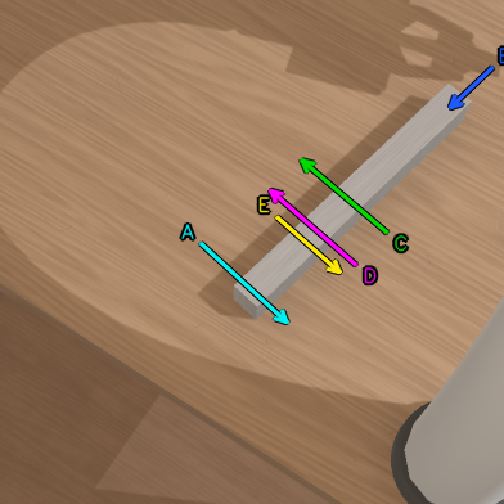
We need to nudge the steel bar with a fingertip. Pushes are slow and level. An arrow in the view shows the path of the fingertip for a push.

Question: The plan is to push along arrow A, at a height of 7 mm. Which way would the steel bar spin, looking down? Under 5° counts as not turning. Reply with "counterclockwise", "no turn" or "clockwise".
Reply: counterclockwise
